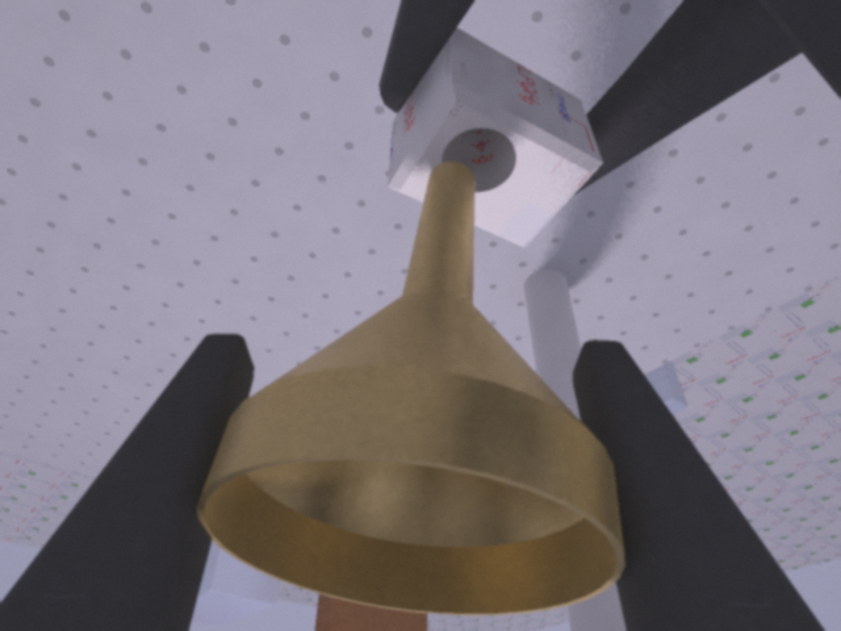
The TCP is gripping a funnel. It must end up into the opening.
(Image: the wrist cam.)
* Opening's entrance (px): (478, 161)
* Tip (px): (451, 181)
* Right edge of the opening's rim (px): (516, 157)
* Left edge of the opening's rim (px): (441, 165)
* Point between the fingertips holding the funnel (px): (414, 356)
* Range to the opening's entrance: 12.7 cm
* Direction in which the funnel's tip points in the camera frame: [0.11, -0.75, 0.65]
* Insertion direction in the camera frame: [0.01, -0.75, 0.66]
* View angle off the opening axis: 34.1°
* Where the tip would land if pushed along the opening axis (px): (451, 168)

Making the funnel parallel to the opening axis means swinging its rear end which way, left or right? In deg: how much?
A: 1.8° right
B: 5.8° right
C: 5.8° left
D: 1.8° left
B

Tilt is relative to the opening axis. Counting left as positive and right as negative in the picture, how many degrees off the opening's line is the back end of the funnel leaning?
5.8°

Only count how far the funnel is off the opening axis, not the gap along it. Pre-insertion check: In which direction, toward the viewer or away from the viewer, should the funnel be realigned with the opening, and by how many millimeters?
Toward the viewer, 0.9 mm

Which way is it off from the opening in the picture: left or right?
Left

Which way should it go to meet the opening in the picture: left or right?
Right

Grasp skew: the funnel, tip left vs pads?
No
